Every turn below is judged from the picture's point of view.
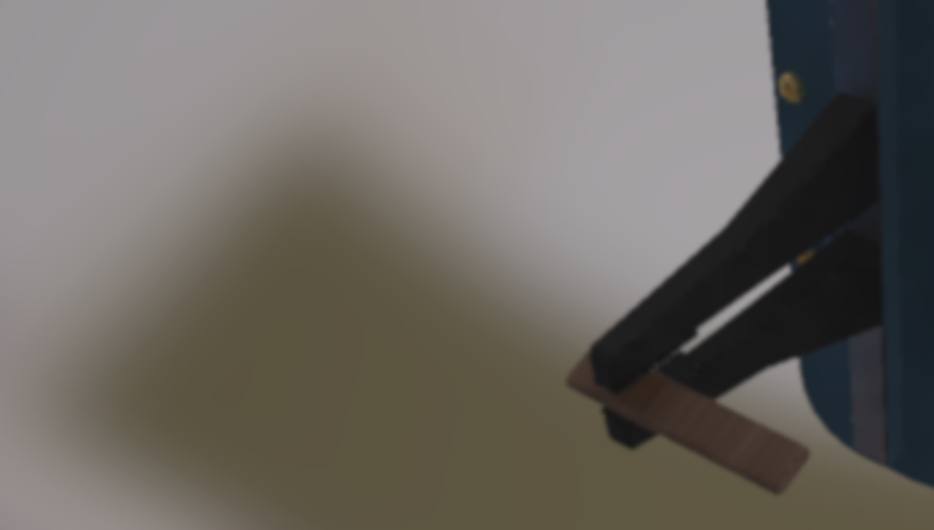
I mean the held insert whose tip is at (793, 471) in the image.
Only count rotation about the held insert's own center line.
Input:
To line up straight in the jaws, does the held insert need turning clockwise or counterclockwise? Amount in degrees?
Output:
19.7 degrees clockwise

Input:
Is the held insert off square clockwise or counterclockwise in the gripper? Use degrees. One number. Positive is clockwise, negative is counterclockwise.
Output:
-19.7
